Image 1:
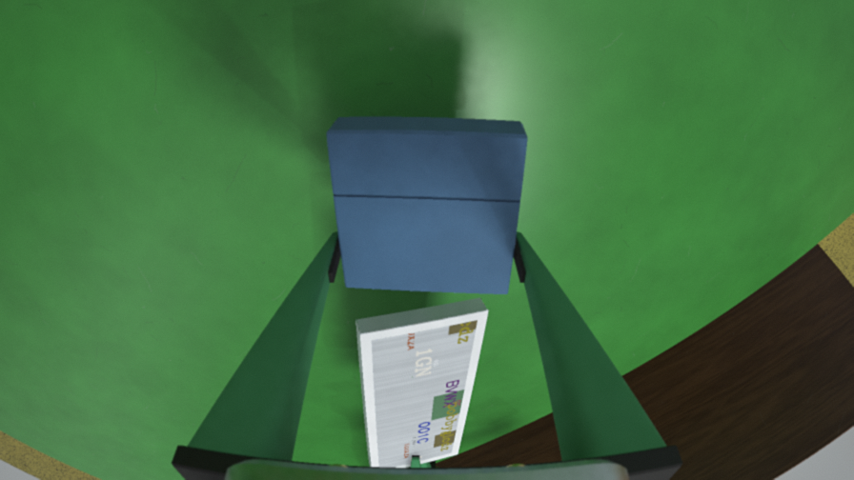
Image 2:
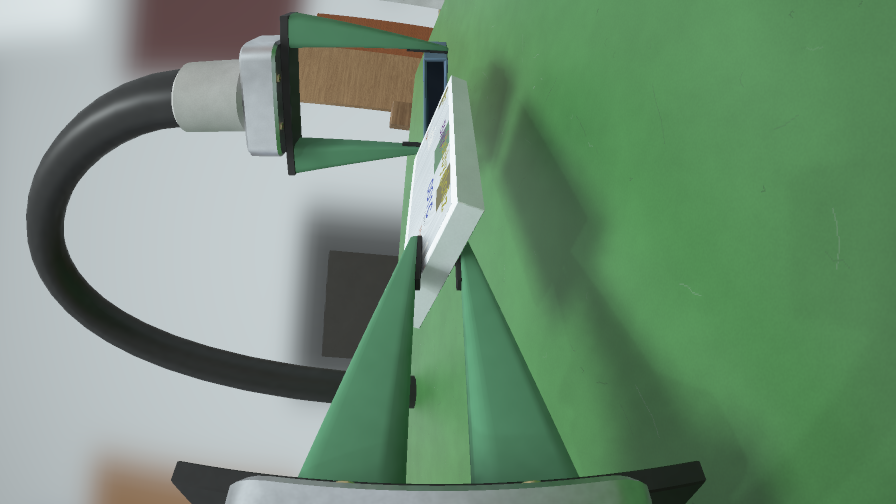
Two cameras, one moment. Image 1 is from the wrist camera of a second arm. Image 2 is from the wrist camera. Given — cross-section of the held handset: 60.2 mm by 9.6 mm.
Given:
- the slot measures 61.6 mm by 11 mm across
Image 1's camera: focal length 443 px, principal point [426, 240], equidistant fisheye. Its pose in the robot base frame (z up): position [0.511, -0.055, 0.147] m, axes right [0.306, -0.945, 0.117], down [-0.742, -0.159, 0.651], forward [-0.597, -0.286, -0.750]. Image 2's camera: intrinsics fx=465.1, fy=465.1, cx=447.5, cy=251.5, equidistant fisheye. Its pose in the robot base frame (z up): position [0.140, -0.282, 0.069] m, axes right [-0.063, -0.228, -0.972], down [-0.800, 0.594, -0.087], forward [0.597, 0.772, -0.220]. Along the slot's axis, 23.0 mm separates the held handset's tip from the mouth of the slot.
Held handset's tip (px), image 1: [423, 315]
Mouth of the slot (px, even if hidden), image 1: [427, 279]
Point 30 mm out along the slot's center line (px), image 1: [427, 330]
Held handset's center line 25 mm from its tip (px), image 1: [421, 351]
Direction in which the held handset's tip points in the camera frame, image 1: [0.05, -0.83, -0.56]
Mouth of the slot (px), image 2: [435, 107]
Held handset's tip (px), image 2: [439, 121]
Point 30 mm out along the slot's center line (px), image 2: [434, 122]
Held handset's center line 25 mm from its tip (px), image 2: [438, 138]
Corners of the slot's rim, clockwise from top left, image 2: [426, 61], [444, 61], [443, 150], [427, 150]
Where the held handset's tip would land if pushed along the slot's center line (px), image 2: [439, 110]
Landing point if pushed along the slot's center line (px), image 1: [423, 275]

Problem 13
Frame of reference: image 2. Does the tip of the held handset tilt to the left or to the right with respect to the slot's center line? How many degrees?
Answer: 0 degrees

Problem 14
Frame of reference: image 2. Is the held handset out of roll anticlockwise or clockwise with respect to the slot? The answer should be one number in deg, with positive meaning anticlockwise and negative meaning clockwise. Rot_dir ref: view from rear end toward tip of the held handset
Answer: -22

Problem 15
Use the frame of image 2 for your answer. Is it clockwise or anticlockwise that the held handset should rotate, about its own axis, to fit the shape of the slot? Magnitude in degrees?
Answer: 22 degrees anticlockwise

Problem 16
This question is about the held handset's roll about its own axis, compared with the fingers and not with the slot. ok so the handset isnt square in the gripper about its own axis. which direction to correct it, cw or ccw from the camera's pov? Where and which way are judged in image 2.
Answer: ccw

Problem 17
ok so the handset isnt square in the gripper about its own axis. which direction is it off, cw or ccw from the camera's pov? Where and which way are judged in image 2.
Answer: cw

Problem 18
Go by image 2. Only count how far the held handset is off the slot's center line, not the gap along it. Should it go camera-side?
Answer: Yes.
